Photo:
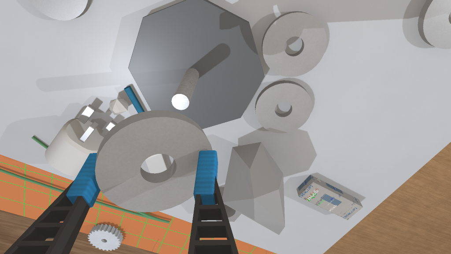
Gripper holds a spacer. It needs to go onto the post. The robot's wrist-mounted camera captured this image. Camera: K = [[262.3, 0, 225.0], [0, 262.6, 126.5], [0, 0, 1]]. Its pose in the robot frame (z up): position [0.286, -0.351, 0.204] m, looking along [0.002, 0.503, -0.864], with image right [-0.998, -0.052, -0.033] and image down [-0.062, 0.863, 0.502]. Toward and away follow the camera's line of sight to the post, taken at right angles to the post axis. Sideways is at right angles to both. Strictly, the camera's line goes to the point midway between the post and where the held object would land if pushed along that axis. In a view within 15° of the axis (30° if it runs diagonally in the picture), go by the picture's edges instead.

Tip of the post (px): (180, 102)
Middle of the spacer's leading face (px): (156, 159)
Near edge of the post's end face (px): (183, 94)
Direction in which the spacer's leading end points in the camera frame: [-0.34, -0.46, 0.82]
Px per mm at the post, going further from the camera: 1.5
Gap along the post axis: 56.0 mm
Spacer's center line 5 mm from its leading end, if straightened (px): (153, 167)
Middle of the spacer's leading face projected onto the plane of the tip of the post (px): (180, 103)
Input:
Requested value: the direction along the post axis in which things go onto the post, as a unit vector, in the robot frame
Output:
[0.00, 0.00, -1.00]
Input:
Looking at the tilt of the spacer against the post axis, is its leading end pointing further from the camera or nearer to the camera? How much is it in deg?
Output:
Further, 10 degrees
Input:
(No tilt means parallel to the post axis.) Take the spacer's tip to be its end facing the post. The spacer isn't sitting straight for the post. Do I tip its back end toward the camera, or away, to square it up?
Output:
Away
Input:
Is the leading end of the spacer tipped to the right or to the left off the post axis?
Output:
Left
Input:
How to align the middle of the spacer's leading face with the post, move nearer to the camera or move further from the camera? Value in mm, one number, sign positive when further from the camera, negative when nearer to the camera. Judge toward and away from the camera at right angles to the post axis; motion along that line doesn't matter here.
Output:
-1.0
